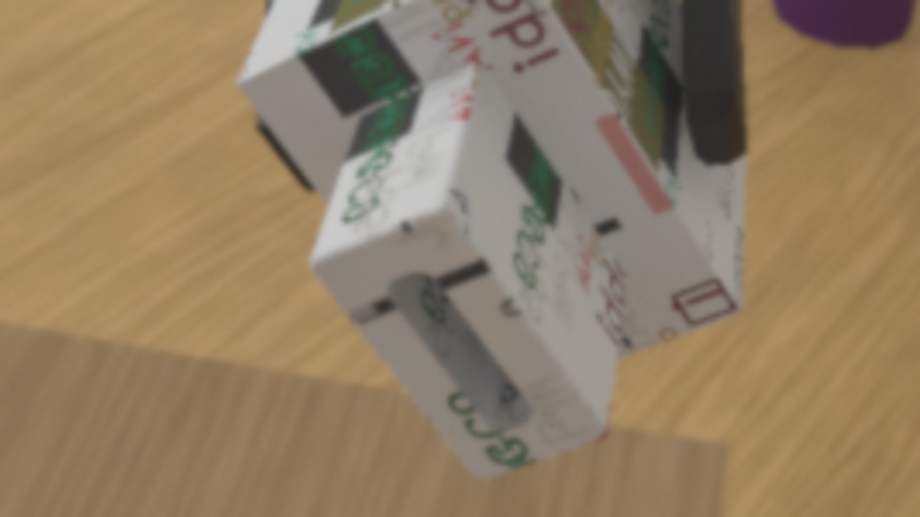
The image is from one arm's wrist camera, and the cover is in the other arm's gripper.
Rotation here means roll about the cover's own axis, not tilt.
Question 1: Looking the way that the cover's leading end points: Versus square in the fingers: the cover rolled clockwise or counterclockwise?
Clockwise
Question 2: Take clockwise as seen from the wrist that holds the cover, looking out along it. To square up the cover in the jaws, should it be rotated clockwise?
No
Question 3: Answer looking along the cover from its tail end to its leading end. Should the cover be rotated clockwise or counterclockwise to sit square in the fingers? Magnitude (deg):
Counterclockwise, 21 degrees
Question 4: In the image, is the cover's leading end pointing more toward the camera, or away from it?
Toward
